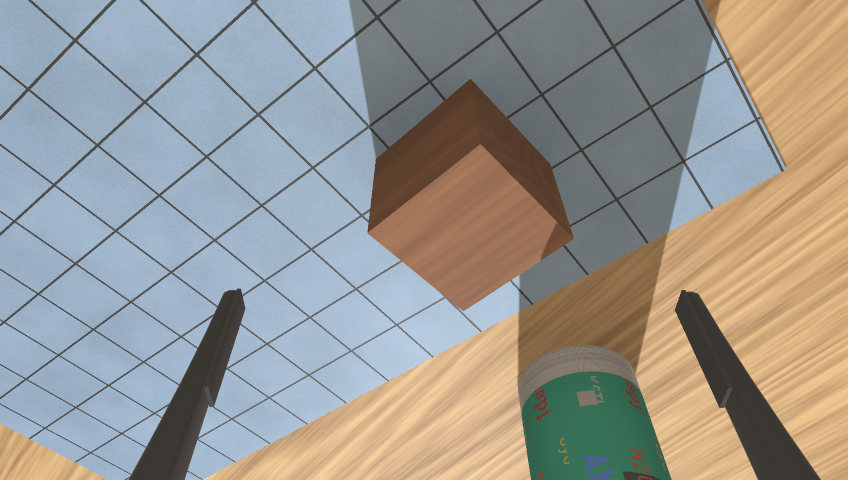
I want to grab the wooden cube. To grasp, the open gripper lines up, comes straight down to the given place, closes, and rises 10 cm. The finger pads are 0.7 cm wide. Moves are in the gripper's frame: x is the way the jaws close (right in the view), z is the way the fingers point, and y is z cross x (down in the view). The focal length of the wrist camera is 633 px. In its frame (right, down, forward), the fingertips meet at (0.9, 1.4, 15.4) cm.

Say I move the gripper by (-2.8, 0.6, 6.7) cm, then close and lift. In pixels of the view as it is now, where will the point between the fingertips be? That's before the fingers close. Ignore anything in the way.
(365, 175)

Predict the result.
A finger hits the wooden cube on the way in.
